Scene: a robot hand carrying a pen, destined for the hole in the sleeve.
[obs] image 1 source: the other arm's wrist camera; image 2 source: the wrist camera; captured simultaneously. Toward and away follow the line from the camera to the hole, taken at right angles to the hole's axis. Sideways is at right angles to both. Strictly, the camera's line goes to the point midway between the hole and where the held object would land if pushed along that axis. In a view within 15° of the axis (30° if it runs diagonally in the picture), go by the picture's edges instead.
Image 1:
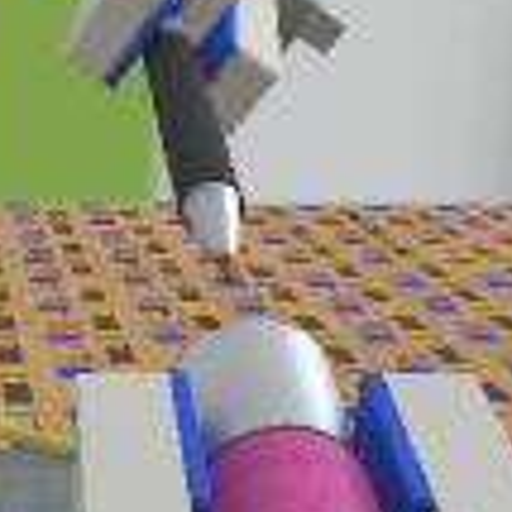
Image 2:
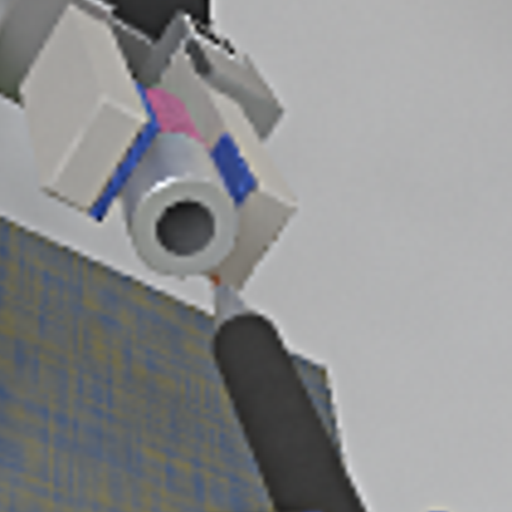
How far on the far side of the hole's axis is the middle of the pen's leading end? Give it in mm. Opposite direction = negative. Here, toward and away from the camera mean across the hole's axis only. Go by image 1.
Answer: -1.9

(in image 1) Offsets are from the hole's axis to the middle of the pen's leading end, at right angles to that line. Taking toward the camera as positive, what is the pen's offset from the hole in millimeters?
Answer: 1.9 mm

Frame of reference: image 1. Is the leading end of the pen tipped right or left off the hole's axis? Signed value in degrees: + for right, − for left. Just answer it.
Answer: 0
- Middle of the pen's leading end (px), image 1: (231, 280)
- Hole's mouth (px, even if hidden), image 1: (251, 386)
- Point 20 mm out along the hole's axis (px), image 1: (230, 305)
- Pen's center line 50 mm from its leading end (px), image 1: (191, 137)
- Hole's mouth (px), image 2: (185, 228)
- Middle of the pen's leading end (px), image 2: (214, 276)
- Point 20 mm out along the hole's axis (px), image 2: (206, 278)
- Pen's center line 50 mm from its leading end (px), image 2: (289, 442)
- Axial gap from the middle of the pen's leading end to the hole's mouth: 23.4 mm
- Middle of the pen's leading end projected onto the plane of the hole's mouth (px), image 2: (189, 217)
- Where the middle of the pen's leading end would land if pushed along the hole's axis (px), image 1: (256, 372)
